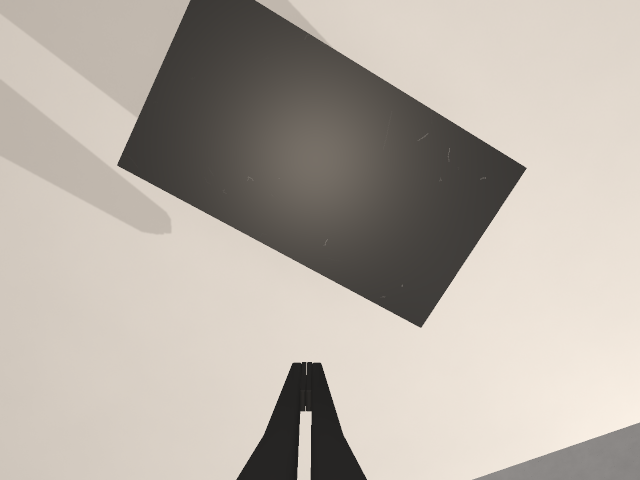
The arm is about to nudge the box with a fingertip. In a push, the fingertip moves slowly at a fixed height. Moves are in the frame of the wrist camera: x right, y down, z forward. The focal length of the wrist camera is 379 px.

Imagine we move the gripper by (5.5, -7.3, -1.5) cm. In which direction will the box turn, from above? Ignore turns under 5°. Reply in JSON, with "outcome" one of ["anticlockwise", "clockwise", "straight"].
{"outcome": "anticlockwise"}

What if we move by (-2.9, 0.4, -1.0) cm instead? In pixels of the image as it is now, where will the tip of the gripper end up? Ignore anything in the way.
(224, 392)

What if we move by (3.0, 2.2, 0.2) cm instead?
(383, 424)

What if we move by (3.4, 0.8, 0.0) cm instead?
(395, 391)

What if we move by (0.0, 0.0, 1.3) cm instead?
(308, 360)

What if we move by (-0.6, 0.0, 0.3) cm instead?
(292, 368)

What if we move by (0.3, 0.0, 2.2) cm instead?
(314, 354)

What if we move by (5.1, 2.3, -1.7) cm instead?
(454, 456)
